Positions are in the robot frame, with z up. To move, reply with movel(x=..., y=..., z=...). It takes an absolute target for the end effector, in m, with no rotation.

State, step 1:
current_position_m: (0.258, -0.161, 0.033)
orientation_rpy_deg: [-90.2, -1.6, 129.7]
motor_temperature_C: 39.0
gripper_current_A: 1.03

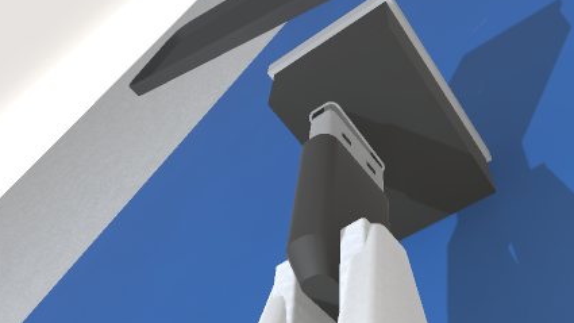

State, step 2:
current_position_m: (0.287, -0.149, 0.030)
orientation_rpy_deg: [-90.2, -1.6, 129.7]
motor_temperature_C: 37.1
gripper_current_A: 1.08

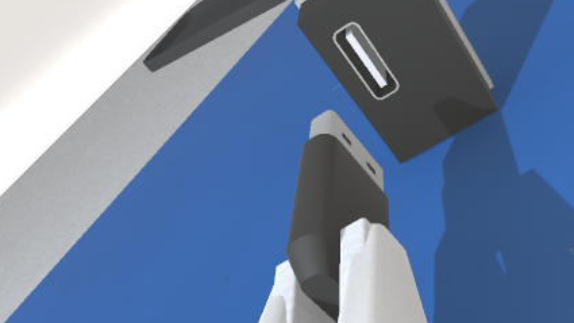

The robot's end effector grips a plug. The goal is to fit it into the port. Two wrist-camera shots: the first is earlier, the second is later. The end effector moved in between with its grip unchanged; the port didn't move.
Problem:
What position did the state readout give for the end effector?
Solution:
(0.287, -0.149, 0.030)
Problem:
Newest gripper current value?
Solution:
1.08 A
